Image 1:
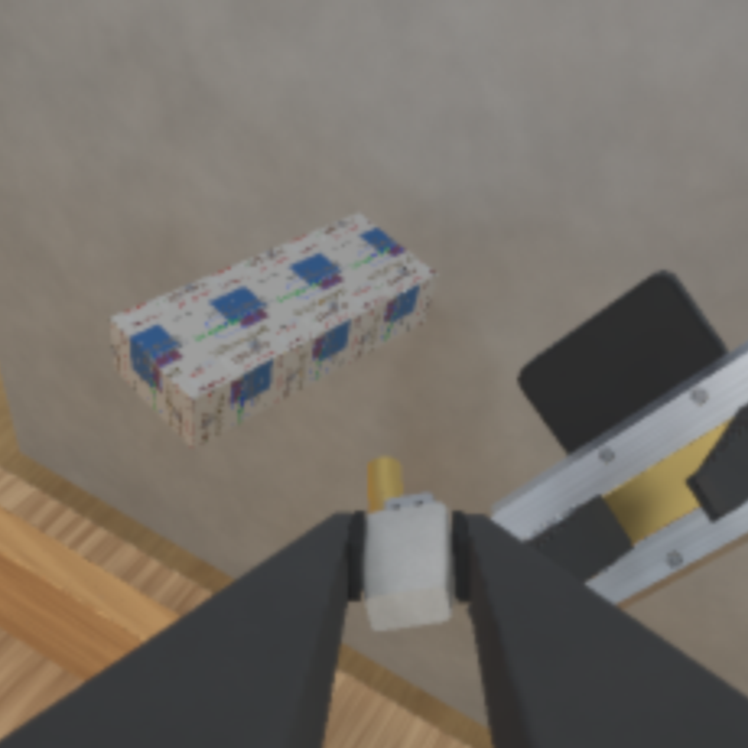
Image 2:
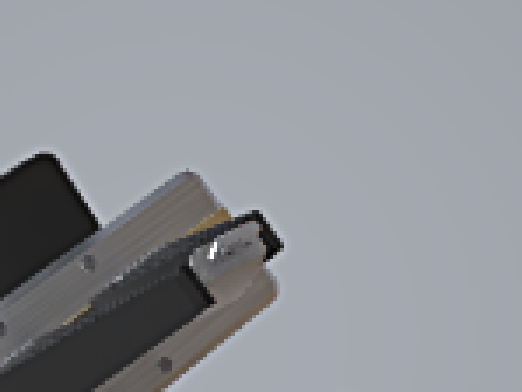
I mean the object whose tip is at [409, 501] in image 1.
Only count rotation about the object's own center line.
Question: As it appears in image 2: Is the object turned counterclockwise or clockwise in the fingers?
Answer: Clockwise

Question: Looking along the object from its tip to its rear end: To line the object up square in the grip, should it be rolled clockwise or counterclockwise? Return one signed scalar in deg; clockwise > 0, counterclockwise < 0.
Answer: -11
